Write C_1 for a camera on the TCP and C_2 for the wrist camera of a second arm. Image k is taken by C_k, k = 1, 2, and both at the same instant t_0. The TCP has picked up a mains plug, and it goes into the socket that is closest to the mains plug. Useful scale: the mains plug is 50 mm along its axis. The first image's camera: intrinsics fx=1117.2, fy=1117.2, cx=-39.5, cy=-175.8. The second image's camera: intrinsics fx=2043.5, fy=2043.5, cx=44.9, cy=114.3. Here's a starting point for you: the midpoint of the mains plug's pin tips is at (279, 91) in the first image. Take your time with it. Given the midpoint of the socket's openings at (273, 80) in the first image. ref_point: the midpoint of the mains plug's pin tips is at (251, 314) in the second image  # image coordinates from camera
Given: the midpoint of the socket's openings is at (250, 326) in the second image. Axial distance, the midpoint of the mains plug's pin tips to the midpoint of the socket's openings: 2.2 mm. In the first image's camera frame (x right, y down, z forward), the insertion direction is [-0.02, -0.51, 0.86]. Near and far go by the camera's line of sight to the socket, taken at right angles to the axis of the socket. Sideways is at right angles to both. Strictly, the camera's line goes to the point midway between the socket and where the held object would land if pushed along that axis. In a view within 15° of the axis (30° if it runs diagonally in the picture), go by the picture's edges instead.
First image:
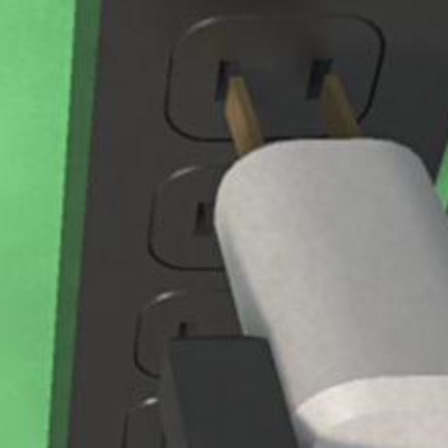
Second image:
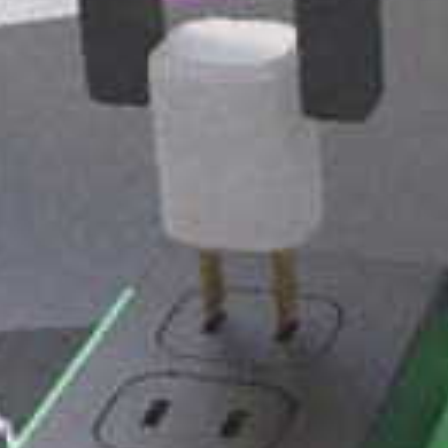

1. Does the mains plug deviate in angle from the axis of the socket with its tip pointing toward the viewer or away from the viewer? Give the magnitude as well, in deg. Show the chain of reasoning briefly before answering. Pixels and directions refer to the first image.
If it were straight, the mains plug would be seen about 47° from end-on
It's seen about 47° from end-on
Its rear end leans 47 - 47 = 0°
Final answer: 0 deg
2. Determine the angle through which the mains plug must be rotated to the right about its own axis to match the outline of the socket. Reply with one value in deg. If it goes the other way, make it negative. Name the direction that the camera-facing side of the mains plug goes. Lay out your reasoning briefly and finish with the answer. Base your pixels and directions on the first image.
Across its tip, its midline runs from (227, 92) to (331, 90)
Matched to the socket, that would run from (227, 92) to (331, 90)
So it's rolled about 0°
Final answer: 0
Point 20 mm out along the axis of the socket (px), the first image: (315, 196)
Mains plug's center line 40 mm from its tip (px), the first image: (380, 366)
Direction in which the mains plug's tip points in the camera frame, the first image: [-0.02, -0.52, 0.85]
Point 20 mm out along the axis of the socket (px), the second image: (241, 220)
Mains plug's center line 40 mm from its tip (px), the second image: (233, 97)
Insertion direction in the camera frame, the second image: [0.11, 0.90, 0.41]
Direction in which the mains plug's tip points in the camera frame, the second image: [0.11, 0.90, 0.42]
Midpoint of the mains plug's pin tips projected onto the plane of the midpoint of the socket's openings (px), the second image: (252, 326)
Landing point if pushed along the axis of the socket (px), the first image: (275, 79)
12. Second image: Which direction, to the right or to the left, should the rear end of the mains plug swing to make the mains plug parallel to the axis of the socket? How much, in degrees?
0 deg
